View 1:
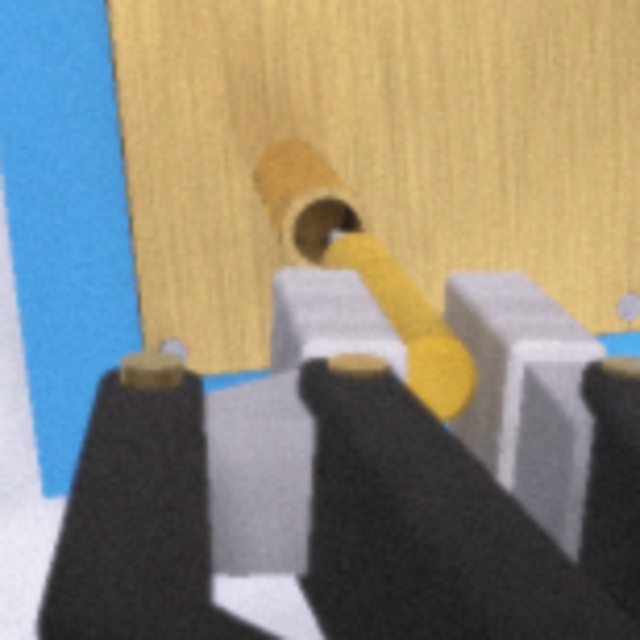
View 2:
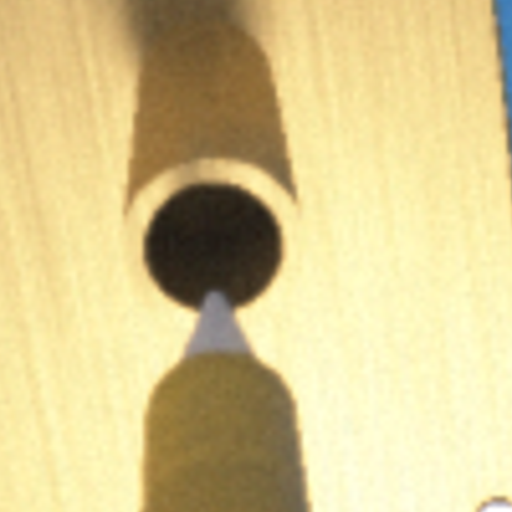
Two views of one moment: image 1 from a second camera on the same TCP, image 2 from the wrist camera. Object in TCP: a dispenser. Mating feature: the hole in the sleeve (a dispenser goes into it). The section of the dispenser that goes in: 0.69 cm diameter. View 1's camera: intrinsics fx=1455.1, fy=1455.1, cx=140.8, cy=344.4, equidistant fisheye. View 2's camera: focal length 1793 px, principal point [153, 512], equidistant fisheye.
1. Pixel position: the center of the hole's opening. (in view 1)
[327, 232]
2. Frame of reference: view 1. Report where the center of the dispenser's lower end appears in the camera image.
[335, 236]
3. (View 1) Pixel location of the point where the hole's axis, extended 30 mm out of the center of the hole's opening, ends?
[360, 282]
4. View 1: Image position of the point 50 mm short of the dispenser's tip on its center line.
[401, 335]
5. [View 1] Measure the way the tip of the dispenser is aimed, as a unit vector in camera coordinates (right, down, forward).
[0.00, -0.27, 0.96]
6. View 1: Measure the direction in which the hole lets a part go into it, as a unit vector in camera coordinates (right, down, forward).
[0.00, -0.27, 0.96]
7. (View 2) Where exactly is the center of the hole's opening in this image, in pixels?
[213, 248]
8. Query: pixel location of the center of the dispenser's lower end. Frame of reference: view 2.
[215, 301]
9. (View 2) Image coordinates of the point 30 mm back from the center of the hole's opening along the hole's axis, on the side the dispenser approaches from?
[221, 427]
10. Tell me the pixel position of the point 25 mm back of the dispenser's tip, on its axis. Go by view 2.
[223, 468]
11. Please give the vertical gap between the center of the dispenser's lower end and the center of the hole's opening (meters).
0.0077 m
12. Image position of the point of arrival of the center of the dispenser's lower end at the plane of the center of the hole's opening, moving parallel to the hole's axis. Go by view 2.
[214, 263]
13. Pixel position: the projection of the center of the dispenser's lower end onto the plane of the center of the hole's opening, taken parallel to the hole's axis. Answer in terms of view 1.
[328, 224]
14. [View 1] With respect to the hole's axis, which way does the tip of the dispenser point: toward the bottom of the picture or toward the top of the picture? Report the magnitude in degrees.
down, 0.1°
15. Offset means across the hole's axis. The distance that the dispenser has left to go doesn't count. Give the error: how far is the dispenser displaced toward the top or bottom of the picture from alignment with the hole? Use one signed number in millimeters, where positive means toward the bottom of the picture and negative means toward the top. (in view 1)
-1.1 mm
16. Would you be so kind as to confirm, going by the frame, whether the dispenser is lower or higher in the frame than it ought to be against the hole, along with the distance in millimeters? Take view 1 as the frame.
Higher, 1.1 mm
